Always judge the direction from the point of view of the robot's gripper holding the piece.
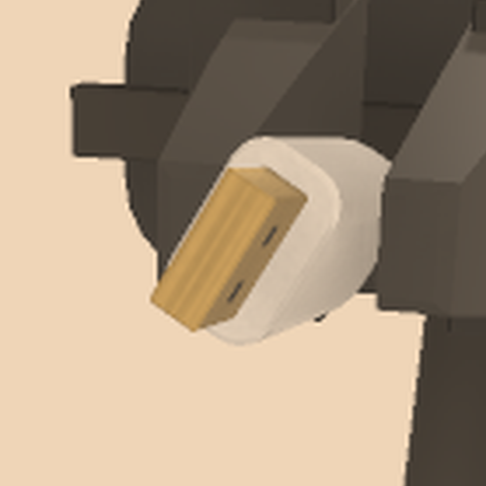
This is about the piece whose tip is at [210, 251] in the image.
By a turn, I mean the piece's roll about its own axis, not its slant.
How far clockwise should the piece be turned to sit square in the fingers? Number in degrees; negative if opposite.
29

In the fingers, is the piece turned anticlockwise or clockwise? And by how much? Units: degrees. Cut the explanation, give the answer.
anticlockwise, 29°
